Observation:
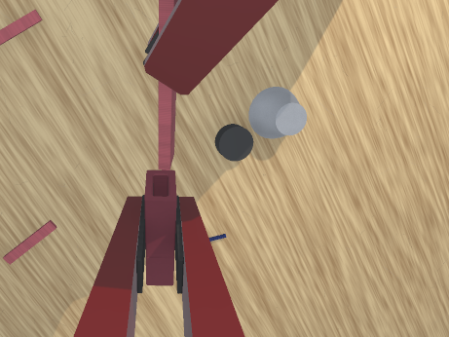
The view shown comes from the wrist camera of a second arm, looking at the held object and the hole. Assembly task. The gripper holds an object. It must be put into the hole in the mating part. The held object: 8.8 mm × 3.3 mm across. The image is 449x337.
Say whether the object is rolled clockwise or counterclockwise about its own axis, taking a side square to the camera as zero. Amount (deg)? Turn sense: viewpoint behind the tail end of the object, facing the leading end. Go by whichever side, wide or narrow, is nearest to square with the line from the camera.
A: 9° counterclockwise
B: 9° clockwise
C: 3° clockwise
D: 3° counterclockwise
B
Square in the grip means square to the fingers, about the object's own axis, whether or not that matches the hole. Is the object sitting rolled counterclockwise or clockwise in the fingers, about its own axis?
Clockwise
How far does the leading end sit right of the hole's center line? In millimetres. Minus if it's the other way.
1.6
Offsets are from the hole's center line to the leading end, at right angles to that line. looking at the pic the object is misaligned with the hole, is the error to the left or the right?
to the right
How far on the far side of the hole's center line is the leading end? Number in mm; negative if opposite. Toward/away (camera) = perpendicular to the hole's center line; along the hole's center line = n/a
0.7
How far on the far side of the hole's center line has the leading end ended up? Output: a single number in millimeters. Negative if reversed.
0.7
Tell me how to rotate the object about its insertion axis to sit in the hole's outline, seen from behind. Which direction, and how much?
Counterclockwise, 10 degrees
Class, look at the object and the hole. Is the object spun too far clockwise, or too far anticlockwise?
clockwise
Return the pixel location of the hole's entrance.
[160, 184]
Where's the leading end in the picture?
[166, 161]
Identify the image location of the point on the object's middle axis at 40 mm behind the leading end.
[169, 14]
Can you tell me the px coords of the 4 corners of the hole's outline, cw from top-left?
[153, 174], [168, 174], [168, 195], [152, 195]
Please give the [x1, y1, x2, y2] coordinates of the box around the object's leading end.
[157, 152, 174, 170]
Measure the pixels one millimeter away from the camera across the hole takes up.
2.1
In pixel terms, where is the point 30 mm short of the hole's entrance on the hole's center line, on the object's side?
[161, 88]
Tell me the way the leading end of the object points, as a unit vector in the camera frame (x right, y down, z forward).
[-0.01, 0.88, 0.48]
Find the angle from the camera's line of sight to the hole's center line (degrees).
52°
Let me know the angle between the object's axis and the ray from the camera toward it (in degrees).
56°
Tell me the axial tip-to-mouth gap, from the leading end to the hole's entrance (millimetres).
7.8 mm
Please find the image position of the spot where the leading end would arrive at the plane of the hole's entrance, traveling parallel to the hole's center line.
[166, 183]
